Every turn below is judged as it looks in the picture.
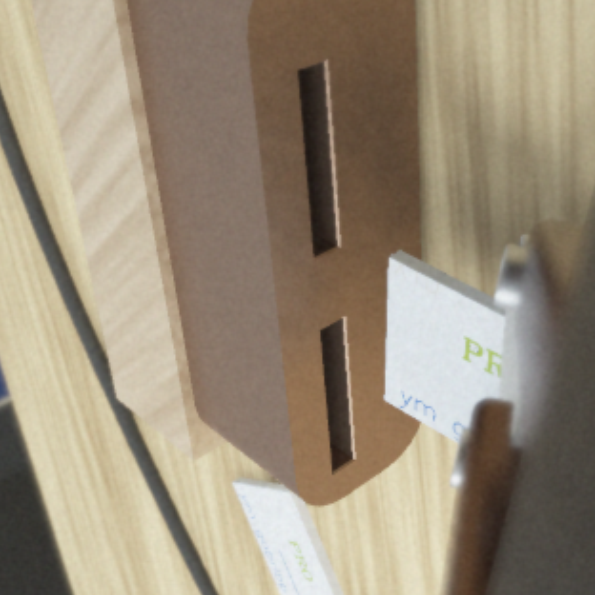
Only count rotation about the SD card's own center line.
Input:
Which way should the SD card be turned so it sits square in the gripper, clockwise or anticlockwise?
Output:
Clockwise
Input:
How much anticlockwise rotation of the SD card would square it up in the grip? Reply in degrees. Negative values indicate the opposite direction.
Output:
-19
